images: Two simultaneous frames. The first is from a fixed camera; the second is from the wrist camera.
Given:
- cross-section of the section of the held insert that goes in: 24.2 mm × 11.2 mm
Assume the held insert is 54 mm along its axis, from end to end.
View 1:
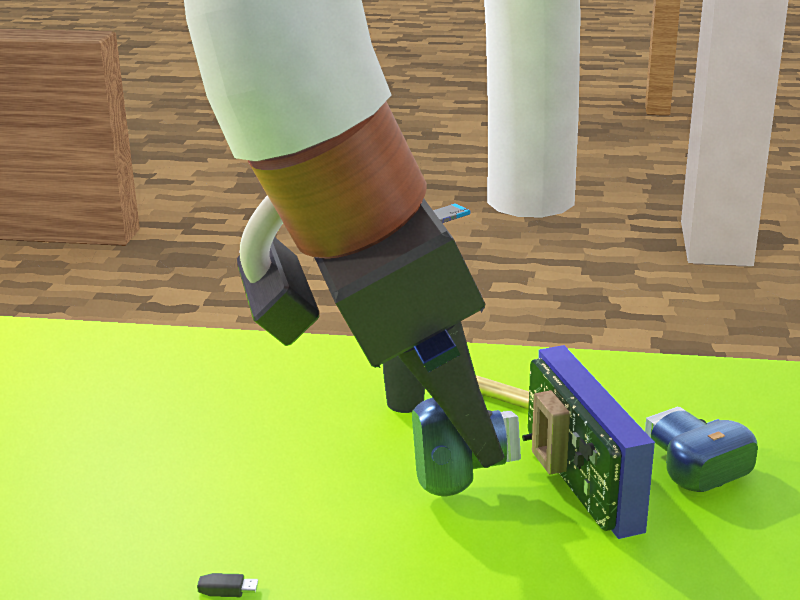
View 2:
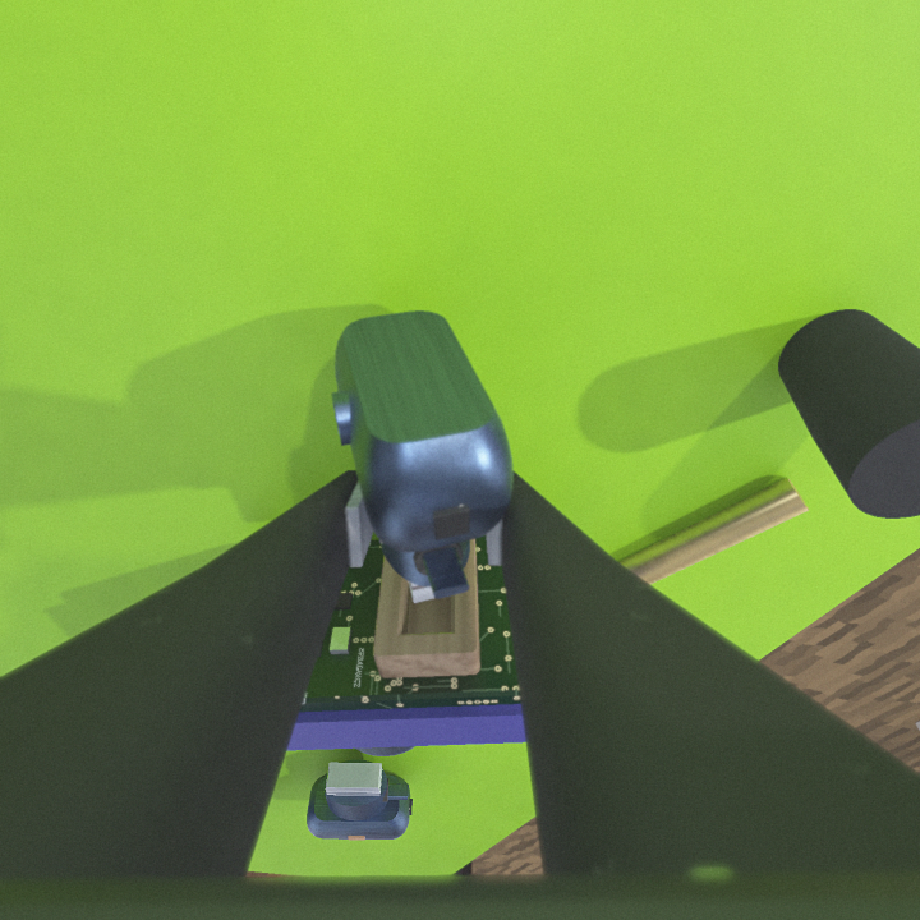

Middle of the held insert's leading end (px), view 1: (516,435)
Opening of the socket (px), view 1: (541,434)
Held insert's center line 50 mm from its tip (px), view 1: (425,448)
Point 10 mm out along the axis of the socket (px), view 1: (524,437)
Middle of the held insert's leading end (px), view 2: (425,558)
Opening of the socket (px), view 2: (427,588)
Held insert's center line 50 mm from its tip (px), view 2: (413,384)
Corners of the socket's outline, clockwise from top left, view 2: (407,551), (451,549), (450,630), (401,632)
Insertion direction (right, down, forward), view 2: [0.07, 0.74, 0.67]
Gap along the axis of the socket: 14.2 mm
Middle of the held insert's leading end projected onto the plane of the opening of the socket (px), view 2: (431,593)
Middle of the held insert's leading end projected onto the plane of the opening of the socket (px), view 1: (541,430)
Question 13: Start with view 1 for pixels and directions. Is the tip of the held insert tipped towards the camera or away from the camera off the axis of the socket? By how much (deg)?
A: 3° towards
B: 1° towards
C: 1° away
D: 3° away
A
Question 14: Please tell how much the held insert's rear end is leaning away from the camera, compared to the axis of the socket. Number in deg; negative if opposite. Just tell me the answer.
3
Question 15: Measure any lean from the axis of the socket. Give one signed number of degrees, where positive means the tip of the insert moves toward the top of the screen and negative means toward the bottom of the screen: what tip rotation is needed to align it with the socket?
2
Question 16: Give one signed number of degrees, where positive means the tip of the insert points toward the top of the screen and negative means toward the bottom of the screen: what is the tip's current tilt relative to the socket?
-2
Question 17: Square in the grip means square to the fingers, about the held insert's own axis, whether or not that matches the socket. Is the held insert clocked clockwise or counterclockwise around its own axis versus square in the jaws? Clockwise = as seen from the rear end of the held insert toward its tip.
Counterclockwise
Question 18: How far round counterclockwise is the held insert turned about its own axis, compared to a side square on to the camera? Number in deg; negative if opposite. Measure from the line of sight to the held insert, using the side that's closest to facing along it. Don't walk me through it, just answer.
-19
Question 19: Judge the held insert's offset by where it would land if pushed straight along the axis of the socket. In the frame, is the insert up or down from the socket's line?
It's up from the line in the frame.
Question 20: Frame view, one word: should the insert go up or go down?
down
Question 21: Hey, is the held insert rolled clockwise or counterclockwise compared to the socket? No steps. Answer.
Counterclockwise
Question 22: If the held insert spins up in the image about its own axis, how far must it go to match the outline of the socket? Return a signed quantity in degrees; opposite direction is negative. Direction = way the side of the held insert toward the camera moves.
-16
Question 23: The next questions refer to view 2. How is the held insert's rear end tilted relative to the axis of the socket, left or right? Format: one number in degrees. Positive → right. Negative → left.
3
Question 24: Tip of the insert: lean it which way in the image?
Right
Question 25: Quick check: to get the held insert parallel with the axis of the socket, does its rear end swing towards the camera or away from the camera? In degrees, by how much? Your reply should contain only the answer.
Away, 1°
